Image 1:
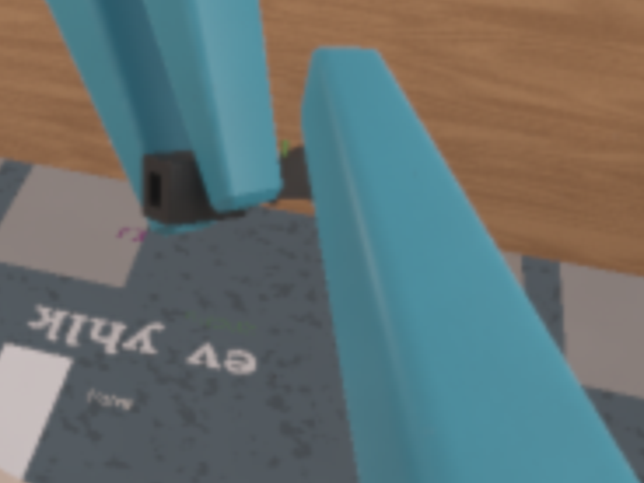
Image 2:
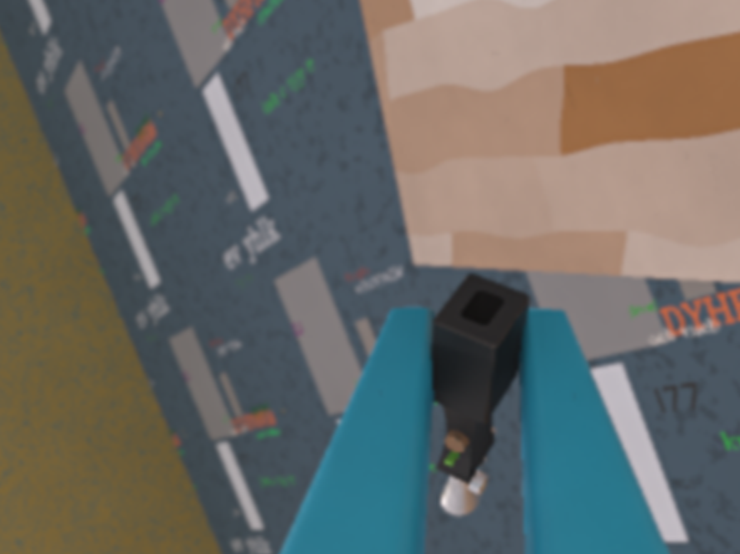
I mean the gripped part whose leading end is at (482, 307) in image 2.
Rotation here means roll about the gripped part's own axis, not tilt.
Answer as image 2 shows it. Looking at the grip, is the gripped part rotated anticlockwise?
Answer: No
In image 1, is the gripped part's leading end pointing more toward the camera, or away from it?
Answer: Toward
